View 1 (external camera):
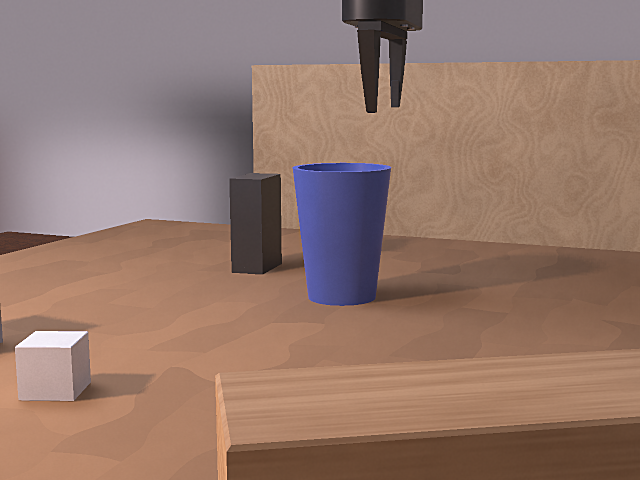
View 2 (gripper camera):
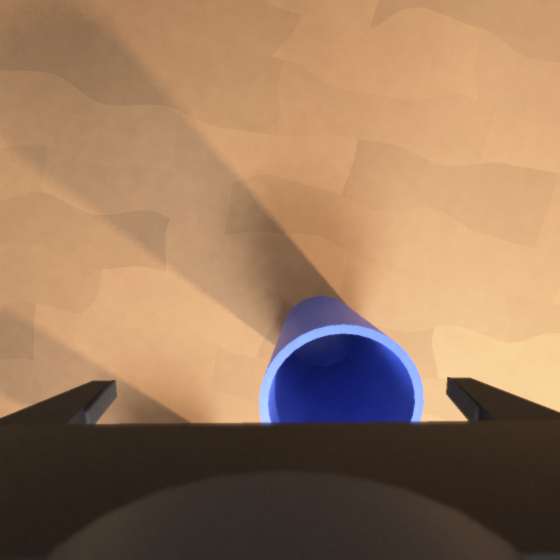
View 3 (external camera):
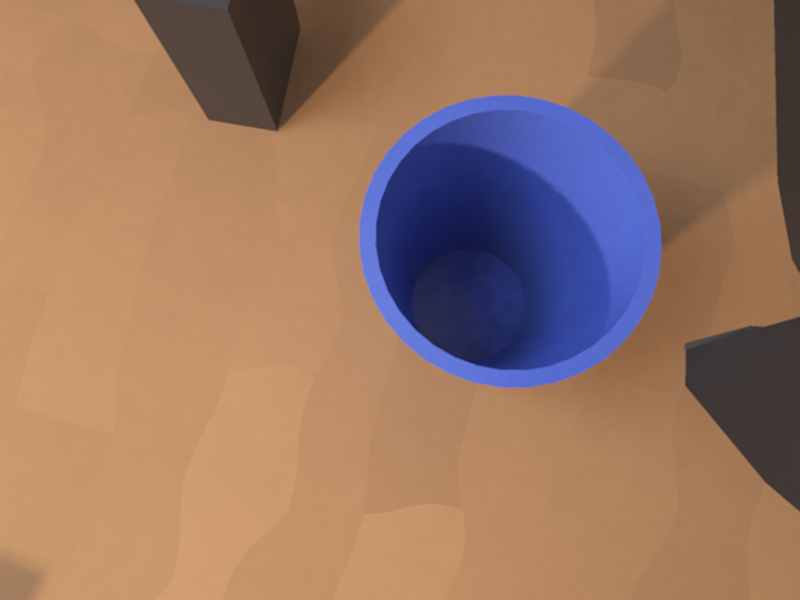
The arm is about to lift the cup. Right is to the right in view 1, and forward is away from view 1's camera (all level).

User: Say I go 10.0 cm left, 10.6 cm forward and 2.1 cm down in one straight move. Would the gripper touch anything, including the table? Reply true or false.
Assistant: false
